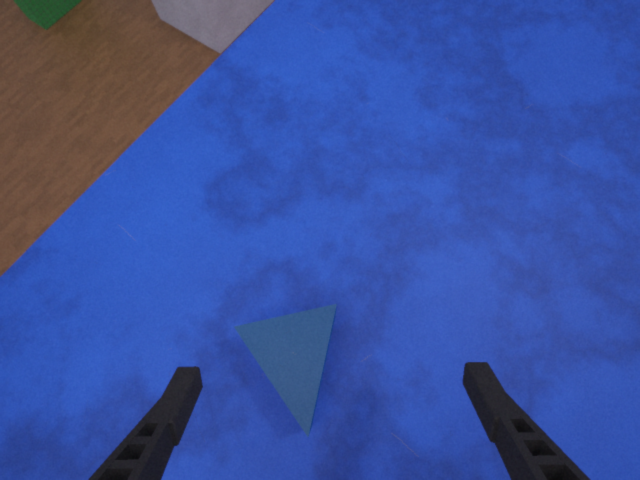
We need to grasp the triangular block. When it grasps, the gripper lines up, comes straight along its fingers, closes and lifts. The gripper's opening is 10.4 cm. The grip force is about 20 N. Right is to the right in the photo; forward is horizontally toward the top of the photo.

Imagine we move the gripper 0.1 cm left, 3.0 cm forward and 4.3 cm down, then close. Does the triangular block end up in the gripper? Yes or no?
Yes

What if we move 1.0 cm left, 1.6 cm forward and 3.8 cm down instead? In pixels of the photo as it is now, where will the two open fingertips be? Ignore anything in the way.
(210, 343) and (415, 340)

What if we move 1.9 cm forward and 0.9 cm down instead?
(212, 332) and (450, 327)

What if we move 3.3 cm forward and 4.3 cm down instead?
(233, 311) and (428, 307)

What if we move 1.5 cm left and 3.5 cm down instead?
(193, 376) and (407, 373)

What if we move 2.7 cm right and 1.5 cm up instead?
(262, 377) and (553, 373)

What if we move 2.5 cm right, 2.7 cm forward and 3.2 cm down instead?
(276, 318) and (485, 314)

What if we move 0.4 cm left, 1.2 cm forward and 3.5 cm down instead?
(218, 351) and (427, 348)

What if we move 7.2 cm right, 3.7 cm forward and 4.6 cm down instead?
(367, 303) and (561, 299)
